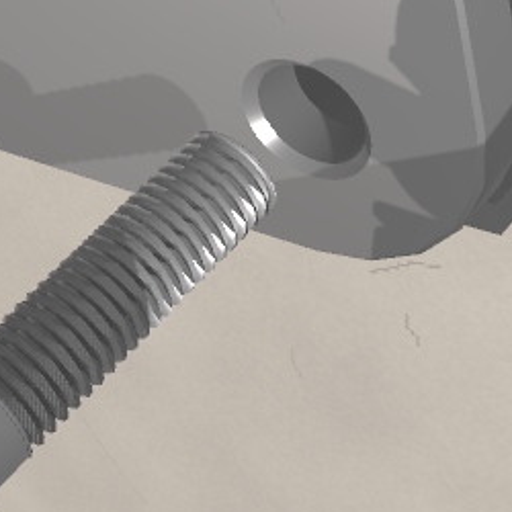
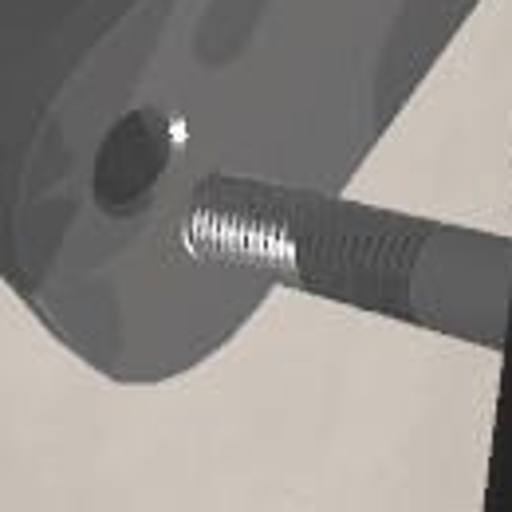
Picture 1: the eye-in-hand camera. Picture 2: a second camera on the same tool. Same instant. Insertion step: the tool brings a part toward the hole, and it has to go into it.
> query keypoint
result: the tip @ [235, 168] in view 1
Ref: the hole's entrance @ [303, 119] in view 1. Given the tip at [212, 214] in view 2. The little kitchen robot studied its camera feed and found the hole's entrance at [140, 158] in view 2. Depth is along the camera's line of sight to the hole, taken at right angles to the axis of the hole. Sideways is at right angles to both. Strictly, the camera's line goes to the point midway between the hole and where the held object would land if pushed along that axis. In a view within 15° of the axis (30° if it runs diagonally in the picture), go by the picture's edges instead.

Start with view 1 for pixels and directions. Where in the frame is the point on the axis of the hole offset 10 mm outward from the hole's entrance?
[237, 180]

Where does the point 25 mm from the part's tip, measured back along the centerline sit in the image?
[21, 379]

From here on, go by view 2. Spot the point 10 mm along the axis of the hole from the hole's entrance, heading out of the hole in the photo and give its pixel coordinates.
[205, 196]

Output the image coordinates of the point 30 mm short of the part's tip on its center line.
[457, 280]

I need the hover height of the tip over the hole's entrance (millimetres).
11 mm

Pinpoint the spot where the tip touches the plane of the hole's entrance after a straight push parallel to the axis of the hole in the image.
[143, 173]

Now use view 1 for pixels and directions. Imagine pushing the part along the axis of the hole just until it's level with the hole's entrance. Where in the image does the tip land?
[306, 104]

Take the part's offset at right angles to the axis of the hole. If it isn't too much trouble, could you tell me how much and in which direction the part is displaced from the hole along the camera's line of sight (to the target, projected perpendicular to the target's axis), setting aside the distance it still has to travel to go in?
2 mm toward the camera

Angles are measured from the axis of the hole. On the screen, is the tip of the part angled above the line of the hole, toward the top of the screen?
Yes

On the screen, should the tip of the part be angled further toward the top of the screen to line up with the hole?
No

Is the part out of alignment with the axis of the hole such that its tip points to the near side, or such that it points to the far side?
Near side

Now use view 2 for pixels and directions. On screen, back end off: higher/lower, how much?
Higher, 9°
